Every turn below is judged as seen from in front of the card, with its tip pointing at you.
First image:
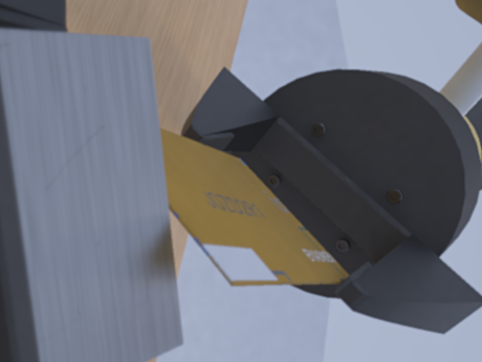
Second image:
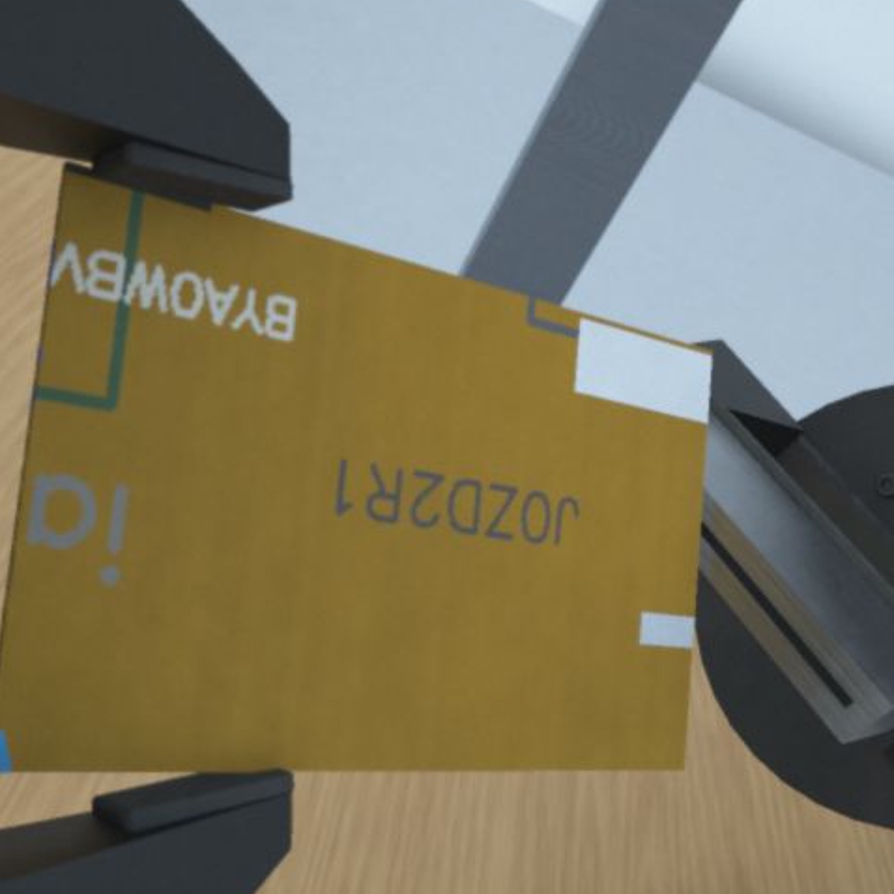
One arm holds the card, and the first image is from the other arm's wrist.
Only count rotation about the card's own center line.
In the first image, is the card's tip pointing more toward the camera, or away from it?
toward

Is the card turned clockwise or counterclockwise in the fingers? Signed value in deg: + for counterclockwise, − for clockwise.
-2

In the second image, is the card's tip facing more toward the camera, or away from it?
away
